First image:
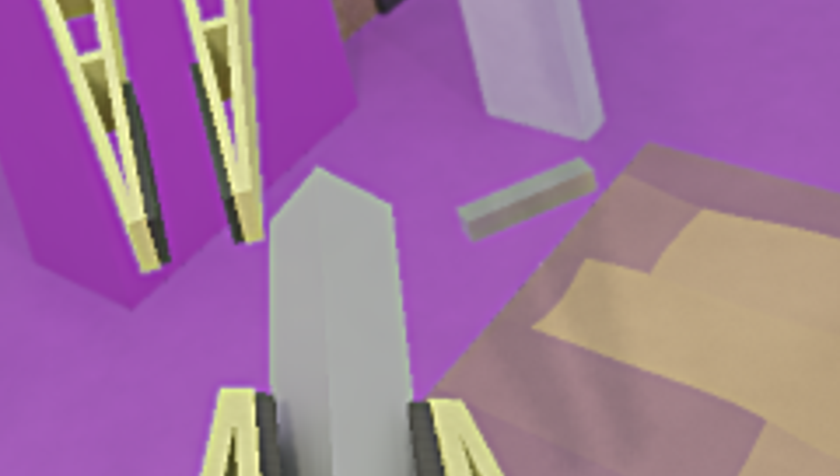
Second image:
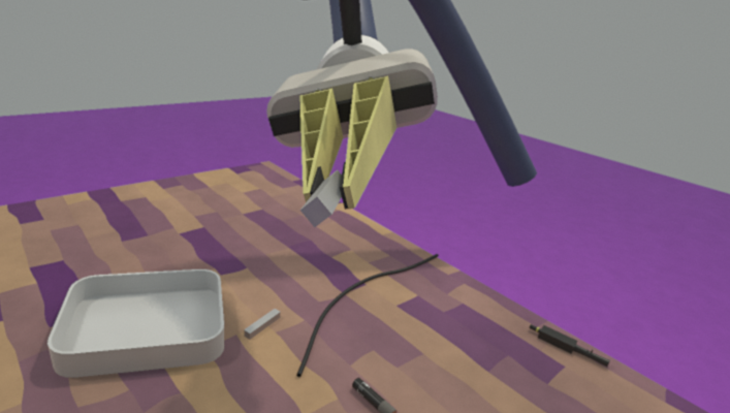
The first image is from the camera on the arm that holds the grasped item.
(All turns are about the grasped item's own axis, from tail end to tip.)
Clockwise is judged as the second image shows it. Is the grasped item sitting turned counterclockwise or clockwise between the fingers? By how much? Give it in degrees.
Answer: 28.6° counterclockwise
